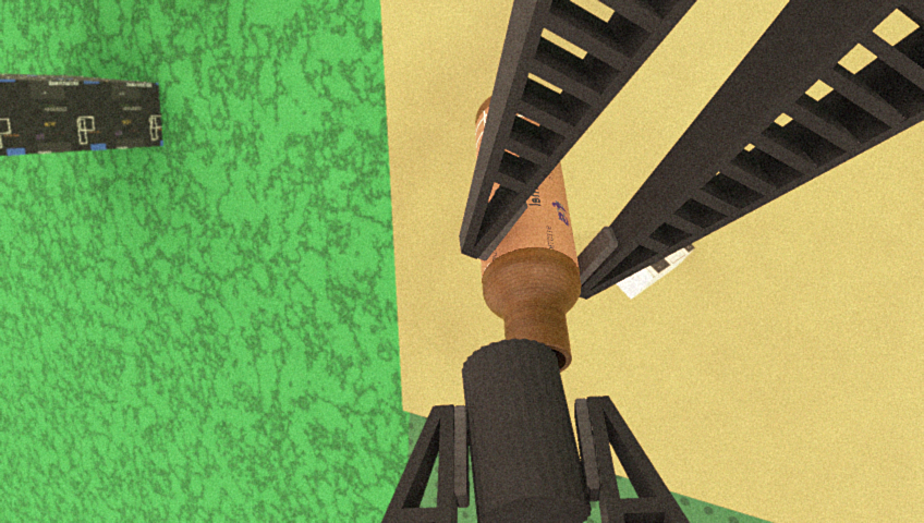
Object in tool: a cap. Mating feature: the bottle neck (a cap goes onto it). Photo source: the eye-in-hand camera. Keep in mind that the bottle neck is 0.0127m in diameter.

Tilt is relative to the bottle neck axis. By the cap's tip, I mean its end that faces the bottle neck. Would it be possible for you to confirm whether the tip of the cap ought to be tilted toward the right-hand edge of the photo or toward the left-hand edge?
It ought to be tilted toward the right-hand edge.
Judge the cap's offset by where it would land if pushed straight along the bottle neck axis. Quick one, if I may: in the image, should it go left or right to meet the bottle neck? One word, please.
right
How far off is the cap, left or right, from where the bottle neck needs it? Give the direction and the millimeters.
5.8 mm left
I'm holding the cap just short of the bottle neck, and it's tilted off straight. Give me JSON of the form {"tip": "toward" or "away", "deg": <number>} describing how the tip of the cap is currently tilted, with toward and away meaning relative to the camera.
{"tip": "away", "deg": 2}
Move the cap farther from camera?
Yes
